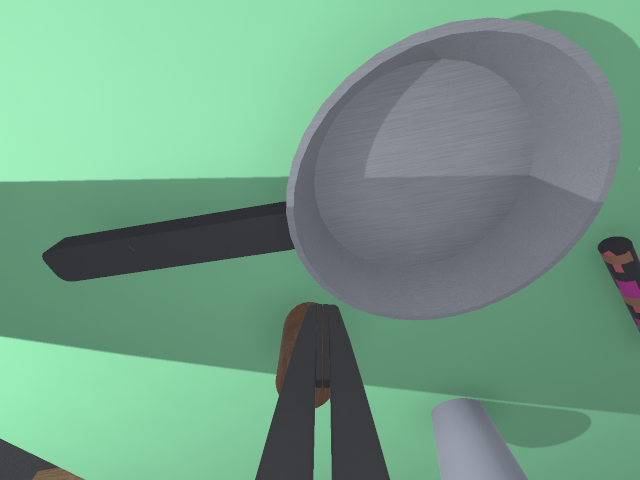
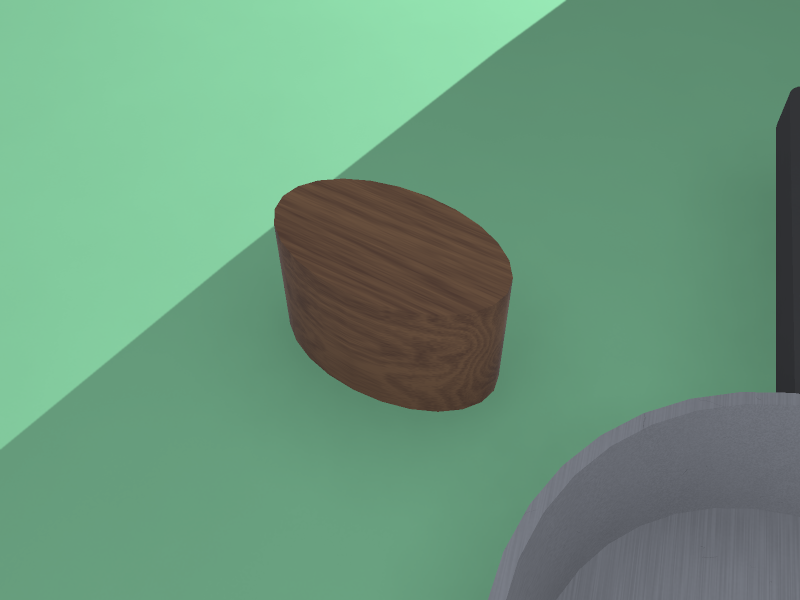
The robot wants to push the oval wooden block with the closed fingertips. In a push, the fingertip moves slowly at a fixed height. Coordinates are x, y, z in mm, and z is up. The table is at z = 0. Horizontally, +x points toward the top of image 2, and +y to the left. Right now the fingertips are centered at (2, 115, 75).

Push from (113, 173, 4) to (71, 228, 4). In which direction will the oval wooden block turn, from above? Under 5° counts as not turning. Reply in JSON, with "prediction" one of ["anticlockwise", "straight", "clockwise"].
{"prediction": "anticlockwise"}
